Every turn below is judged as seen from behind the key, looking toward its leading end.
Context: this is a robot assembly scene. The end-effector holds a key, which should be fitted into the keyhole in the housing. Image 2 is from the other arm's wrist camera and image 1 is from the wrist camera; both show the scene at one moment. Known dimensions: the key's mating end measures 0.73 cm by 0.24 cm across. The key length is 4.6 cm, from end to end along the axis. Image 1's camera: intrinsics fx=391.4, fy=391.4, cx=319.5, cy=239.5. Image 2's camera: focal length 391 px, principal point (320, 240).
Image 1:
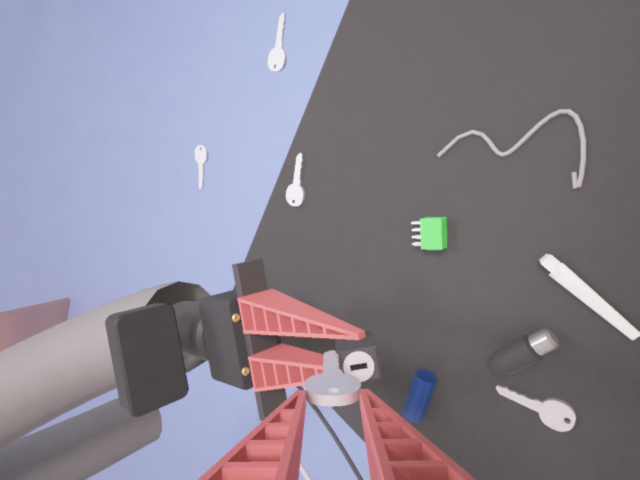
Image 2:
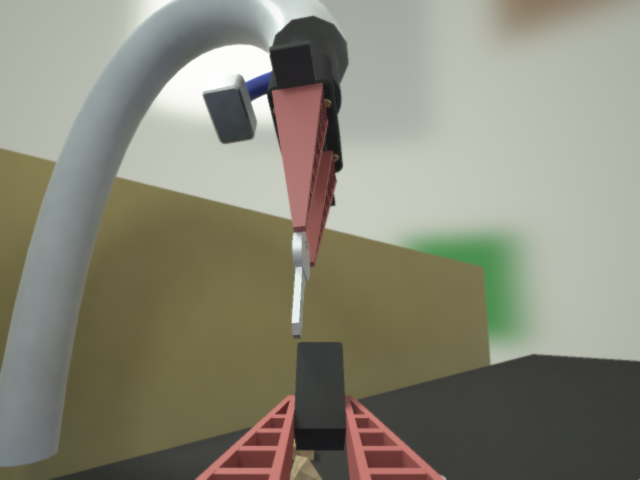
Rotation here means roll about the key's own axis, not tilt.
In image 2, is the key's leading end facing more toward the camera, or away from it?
Toward
